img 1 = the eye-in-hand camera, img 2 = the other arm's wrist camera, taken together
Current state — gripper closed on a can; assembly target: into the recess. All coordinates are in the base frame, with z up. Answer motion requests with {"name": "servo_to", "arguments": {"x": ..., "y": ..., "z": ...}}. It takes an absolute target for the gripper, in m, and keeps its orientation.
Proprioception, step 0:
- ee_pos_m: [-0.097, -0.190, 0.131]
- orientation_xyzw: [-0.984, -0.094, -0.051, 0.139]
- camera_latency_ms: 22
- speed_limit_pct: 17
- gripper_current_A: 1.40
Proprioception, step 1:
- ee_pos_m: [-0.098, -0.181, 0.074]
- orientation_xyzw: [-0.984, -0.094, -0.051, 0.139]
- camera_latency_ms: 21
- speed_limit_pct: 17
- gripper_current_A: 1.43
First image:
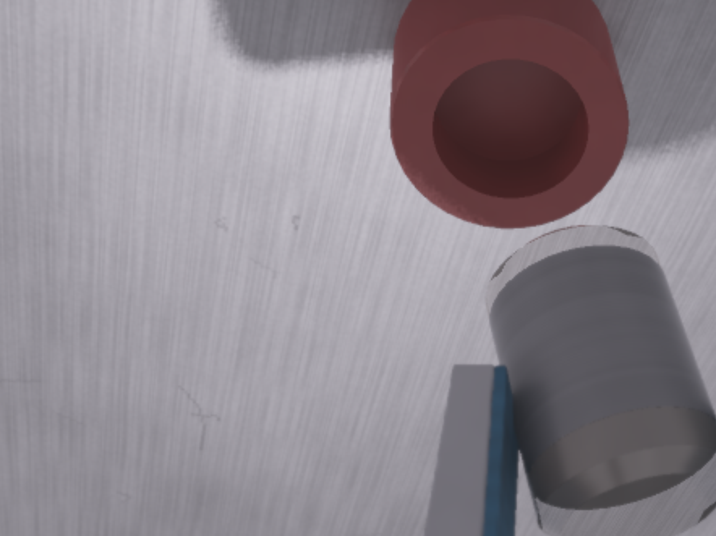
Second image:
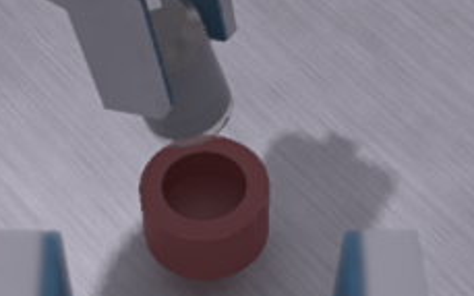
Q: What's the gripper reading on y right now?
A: -0.181
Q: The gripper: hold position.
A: {"name": "servo_to", "arguments": {"x": -0.098, "y": -0.181, "z": 0.074}}
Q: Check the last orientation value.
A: [-0.984, -0.094, -0.051, 0.139]
